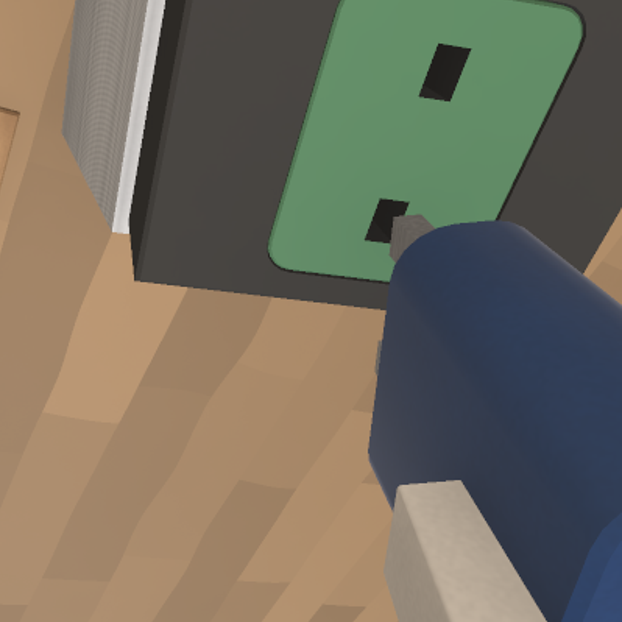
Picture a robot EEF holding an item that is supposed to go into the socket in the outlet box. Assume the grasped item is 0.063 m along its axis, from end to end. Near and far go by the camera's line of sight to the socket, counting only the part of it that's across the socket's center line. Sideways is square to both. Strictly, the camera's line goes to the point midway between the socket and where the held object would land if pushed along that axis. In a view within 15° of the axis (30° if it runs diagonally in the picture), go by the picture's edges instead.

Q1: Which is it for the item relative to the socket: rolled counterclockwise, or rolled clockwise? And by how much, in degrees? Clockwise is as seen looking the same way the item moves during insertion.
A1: counterclockwise, 14 degrees
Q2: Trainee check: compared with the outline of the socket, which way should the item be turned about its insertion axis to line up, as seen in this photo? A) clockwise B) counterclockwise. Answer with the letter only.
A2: A
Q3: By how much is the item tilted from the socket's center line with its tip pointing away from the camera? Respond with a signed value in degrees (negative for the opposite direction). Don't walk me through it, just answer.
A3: 1
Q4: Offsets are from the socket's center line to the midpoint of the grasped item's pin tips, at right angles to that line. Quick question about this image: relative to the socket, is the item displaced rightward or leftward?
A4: It's displaced leftward.
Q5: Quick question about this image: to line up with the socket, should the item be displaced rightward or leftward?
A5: It should be displaced rightward.
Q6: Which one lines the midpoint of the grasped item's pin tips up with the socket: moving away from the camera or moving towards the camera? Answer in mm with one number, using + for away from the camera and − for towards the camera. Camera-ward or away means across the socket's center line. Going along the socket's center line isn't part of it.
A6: -17.0
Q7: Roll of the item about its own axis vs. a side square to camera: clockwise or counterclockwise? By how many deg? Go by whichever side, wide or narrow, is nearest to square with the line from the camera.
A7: clockwise, 35 degrees
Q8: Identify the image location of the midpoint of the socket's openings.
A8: [413, 151]
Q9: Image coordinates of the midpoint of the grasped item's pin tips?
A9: [395, 296]
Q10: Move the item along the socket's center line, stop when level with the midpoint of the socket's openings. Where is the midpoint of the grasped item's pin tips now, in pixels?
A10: [390, 289]
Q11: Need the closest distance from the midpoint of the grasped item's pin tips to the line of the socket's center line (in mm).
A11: 23.0 mm
